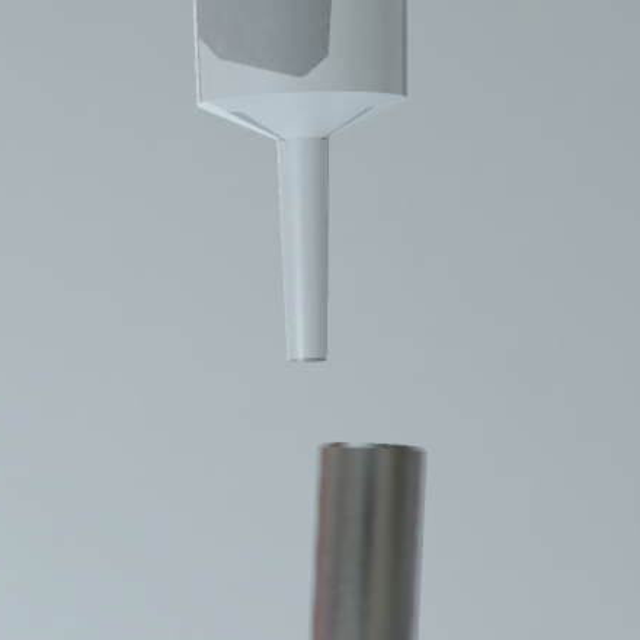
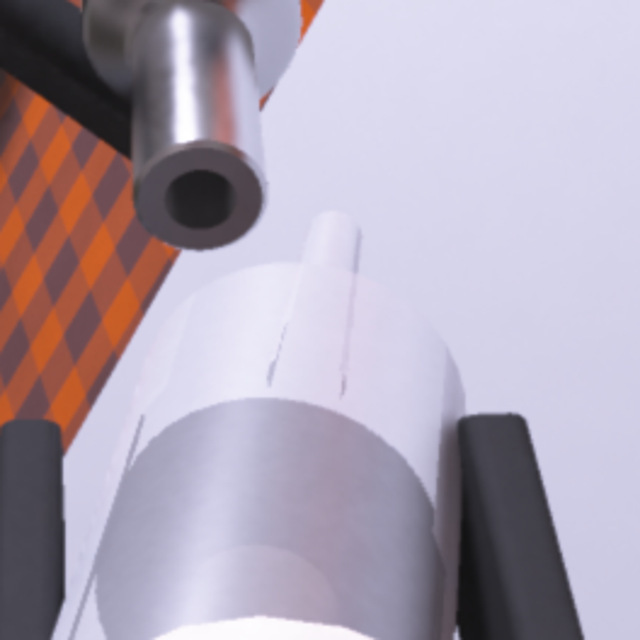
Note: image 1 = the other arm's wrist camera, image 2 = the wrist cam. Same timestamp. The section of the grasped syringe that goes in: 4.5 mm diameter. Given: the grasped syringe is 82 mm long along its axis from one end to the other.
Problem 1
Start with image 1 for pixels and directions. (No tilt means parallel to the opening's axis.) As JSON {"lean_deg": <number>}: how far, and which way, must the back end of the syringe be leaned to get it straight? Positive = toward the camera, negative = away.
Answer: {"lean_deg": -13.0}
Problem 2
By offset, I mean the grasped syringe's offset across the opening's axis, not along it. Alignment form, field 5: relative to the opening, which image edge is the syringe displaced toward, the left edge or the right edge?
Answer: Left edge
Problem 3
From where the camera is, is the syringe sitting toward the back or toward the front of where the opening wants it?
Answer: back
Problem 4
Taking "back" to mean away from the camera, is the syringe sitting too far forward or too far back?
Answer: too far back
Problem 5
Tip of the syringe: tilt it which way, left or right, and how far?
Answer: 3.5° to the left
